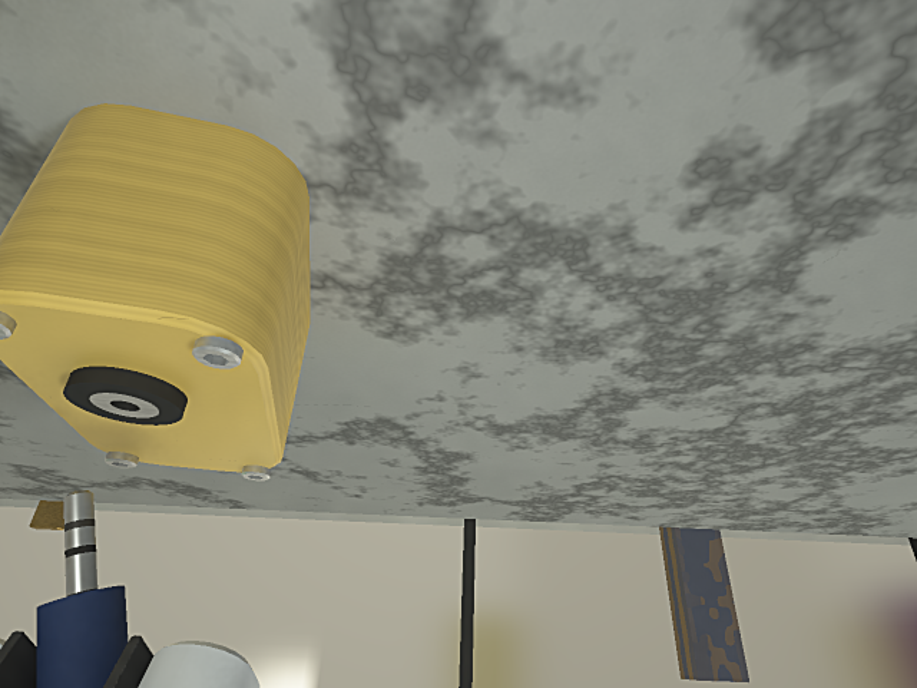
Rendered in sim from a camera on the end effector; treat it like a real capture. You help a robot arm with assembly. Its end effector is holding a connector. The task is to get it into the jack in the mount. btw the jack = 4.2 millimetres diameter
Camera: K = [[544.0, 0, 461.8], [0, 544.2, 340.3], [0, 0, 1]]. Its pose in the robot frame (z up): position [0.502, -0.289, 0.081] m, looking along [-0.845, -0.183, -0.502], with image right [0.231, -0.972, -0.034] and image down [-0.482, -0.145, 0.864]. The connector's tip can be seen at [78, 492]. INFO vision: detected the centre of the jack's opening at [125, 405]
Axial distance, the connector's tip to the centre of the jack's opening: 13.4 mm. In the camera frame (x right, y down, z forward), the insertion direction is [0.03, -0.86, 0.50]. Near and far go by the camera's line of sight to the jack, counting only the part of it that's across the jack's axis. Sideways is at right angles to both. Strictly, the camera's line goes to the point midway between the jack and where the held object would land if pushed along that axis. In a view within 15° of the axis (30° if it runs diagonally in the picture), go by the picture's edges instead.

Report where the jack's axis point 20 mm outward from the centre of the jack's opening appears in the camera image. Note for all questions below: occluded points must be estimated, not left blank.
[74, 541]

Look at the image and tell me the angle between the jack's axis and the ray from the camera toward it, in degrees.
71 degrees

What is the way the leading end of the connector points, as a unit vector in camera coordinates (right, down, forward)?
[-0.28, -0.89, 0.35]

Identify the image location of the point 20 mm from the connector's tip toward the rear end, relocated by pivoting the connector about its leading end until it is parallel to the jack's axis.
[16, 654]

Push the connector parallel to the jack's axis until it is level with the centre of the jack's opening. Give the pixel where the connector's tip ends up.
[112, 405]

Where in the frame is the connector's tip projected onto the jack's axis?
[92, 492]

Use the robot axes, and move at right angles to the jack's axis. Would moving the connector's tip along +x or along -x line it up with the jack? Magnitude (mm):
+x, 0.6 mm

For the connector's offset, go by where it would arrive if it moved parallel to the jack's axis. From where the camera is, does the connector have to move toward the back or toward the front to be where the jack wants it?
front

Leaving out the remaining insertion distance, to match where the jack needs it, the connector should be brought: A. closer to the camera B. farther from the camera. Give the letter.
A

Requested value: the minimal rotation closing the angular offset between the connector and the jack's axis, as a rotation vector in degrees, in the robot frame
[-20, 4, 0]

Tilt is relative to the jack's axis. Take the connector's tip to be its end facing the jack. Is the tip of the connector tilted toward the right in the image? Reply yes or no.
no

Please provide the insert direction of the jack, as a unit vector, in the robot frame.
[0.00, 0.00, -1.00]

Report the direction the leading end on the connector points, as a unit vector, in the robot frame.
[0.07, 0.34, -0.94]

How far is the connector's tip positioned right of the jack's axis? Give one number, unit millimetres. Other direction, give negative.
-1.6

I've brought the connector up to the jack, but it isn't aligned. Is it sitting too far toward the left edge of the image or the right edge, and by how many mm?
The left edge, 1.6 mm

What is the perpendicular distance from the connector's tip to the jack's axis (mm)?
2.1 mm
